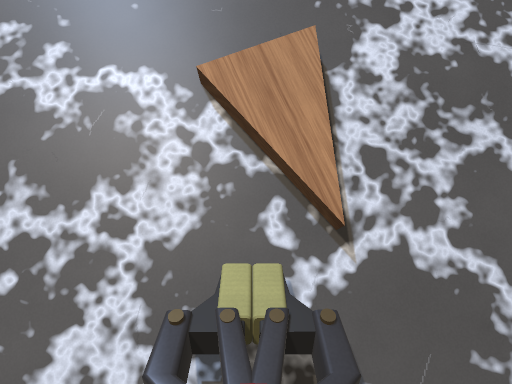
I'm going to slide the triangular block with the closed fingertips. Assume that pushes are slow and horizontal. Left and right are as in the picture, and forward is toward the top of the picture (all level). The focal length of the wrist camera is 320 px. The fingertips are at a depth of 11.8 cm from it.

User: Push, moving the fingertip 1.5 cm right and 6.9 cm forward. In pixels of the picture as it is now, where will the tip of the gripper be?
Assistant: [288, 109]

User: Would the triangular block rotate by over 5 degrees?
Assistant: Yes
